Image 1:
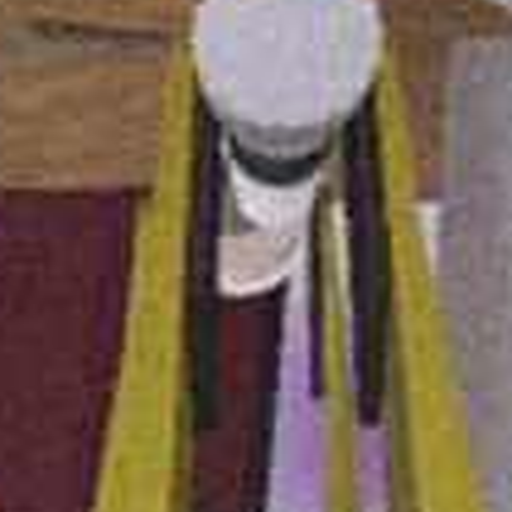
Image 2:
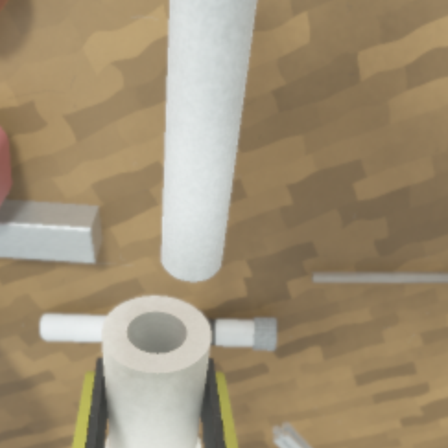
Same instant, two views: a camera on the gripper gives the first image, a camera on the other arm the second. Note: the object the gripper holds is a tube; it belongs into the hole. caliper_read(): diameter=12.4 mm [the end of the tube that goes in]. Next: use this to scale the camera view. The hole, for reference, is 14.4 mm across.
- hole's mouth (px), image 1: (235,193)
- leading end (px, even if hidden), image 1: (275,188)
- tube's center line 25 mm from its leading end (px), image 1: (277,167)
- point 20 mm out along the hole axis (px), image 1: (233,179)
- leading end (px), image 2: (191,264)
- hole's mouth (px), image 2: (157,331)
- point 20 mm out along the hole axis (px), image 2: (159,265)
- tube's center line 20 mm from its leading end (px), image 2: (198,176)
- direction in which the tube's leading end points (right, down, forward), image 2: [-0.11, 0.67, 0.73]
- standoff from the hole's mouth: 22.1 mm
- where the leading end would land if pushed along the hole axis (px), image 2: (184,337)
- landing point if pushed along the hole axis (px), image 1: (274,203)
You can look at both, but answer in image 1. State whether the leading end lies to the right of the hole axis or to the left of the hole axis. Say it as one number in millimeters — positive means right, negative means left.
6.7
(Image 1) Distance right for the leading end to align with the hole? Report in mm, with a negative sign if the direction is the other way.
-6.7
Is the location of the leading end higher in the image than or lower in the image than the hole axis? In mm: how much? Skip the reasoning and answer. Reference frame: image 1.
1.5 mm lower
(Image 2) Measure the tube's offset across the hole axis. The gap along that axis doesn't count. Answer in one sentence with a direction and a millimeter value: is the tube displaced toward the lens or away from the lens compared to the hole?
It is displaced 1.4 mm toward the lens.
